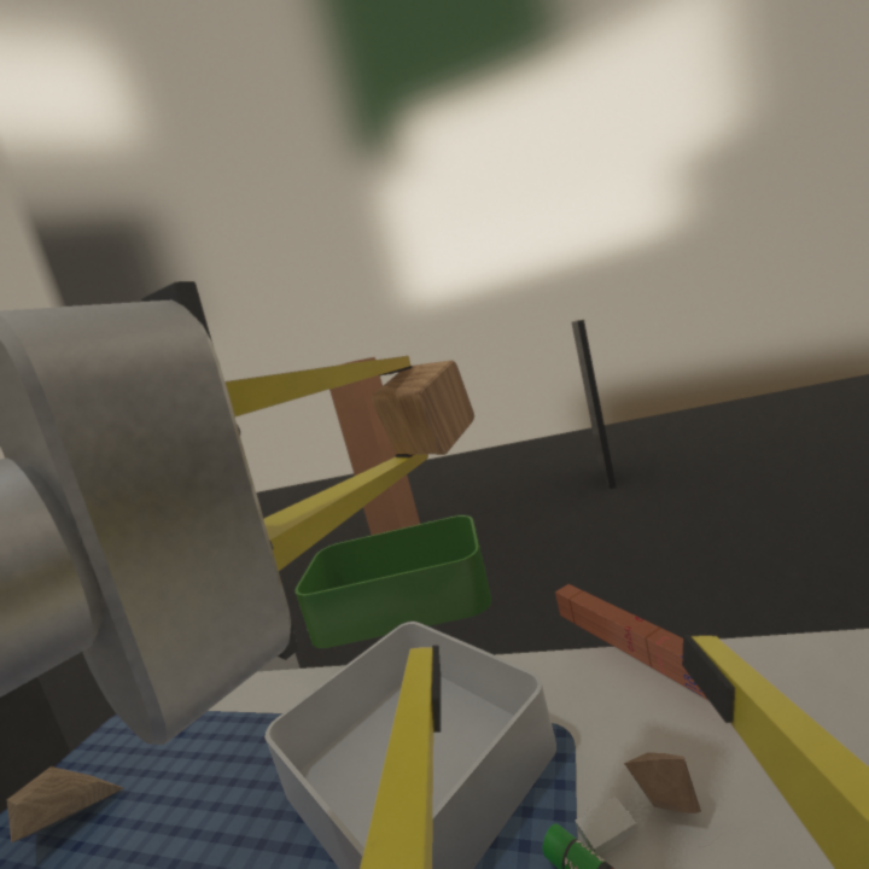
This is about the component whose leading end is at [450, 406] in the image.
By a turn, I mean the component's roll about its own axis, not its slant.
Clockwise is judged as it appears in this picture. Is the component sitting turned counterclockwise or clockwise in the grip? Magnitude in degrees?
counterclockwise, 17 degrees
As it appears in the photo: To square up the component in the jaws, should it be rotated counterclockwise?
no
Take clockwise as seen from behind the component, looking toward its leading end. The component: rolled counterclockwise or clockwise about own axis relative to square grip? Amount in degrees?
clockwise, 17 degrees
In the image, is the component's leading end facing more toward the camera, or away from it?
toward
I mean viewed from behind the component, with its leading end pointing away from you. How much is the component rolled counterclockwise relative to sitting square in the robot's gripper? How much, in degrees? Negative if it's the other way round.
-17
